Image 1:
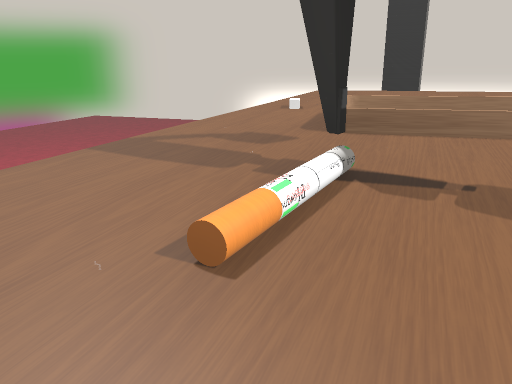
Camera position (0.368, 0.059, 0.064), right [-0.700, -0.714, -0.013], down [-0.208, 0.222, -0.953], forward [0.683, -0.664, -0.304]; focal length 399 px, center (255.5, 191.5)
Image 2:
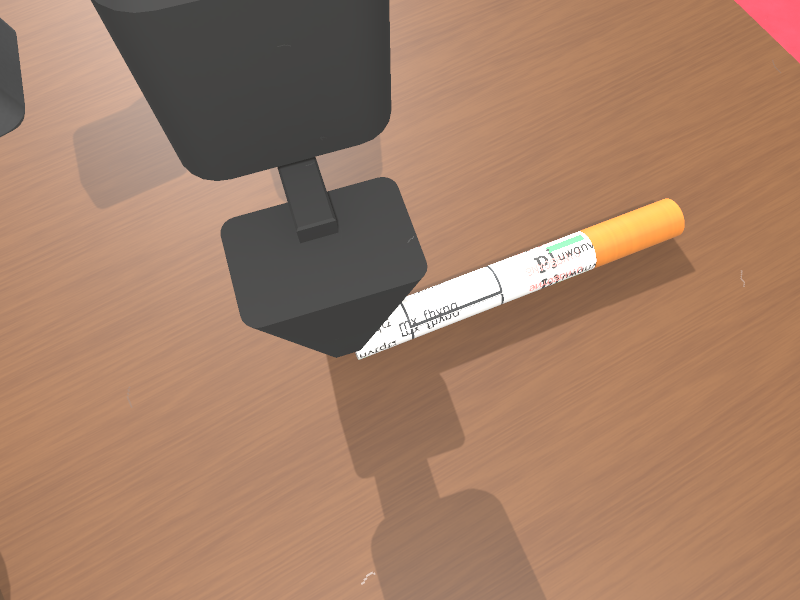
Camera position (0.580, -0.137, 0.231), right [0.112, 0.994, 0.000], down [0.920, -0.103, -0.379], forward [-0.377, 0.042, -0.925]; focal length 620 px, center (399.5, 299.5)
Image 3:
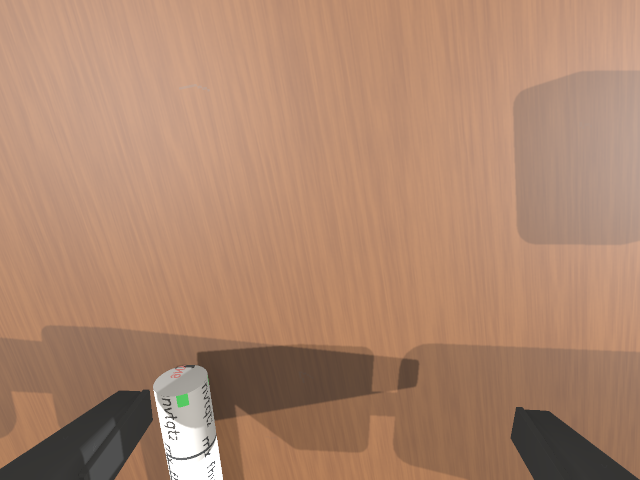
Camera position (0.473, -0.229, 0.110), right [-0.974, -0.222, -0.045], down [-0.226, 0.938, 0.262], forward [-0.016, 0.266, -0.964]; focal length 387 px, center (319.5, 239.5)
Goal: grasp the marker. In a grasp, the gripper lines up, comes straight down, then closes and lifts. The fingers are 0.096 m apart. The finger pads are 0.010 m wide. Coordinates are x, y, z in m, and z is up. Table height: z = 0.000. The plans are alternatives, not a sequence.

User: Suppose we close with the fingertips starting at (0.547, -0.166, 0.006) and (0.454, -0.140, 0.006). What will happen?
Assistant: A finger catches its edge, and pushes it aside.

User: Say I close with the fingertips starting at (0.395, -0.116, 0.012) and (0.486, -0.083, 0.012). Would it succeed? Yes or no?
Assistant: No

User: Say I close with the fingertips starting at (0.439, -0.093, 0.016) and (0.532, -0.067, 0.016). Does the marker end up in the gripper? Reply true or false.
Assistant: false

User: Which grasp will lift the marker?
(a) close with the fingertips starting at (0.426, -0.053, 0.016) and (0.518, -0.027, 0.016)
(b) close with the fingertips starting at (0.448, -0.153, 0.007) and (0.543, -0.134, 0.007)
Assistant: (b)

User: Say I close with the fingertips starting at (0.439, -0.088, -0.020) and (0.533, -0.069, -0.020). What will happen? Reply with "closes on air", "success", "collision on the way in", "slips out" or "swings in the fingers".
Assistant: collision on the way in
